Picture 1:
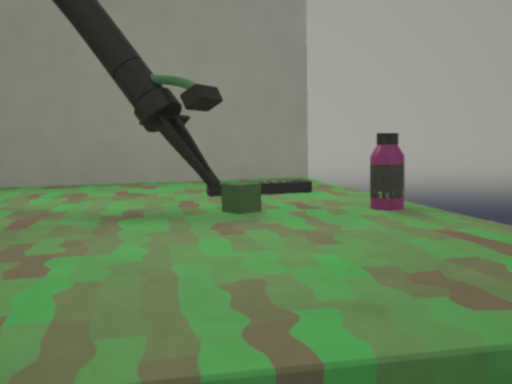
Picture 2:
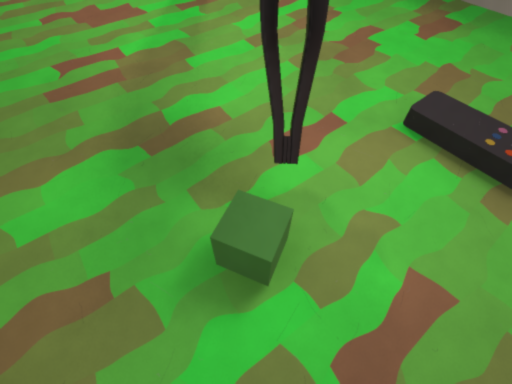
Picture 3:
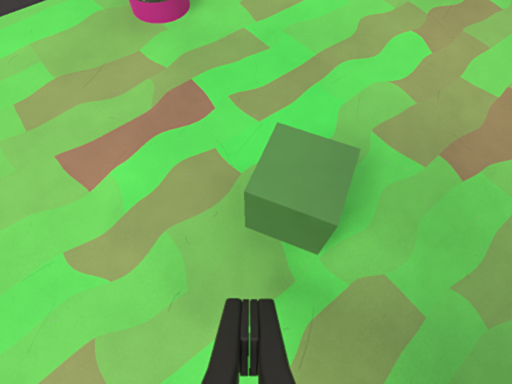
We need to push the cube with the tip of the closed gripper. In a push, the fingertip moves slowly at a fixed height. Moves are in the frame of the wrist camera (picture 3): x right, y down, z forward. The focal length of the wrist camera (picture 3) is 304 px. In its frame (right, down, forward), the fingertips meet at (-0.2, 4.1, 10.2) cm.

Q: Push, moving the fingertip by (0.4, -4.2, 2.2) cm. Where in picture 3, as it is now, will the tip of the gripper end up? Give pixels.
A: (261, 189)

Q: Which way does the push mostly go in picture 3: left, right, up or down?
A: up

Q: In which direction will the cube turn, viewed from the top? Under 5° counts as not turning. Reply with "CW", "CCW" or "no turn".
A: CW

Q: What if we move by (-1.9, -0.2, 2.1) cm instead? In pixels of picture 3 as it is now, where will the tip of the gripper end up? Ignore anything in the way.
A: (203, 287)

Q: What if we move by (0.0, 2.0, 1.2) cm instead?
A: (250, 355)

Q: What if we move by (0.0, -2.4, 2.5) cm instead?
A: (250, 231)

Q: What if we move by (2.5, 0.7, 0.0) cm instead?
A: (324, 336)

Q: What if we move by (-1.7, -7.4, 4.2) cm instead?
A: (214, 122)

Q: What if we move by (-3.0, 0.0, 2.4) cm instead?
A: (178, 291)
